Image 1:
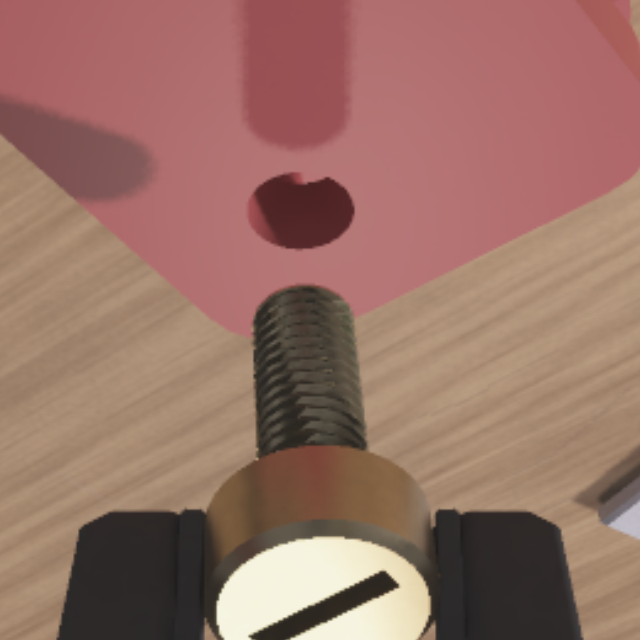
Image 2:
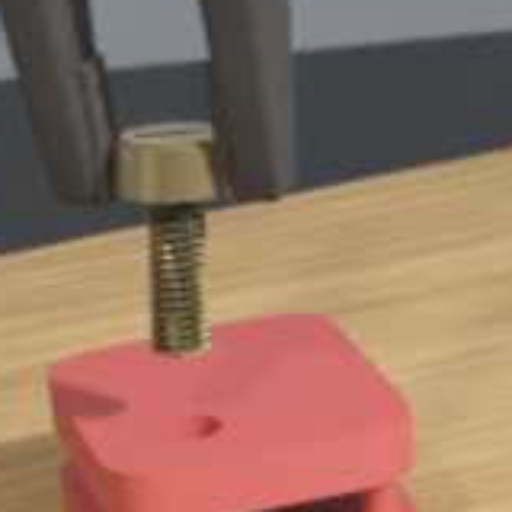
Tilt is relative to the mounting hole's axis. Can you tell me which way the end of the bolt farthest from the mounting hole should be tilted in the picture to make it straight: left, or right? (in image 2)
Left
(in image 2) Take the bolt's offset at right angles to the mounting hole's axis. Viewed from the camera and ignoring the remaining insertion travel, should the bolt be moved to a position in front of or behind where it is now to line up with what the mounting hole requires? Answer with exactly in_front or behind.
behind
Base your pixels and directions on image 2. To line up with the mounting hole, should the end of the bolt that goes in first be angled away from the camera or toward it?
away
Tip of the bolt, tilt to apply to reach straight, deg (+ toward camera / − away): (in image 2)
-6°
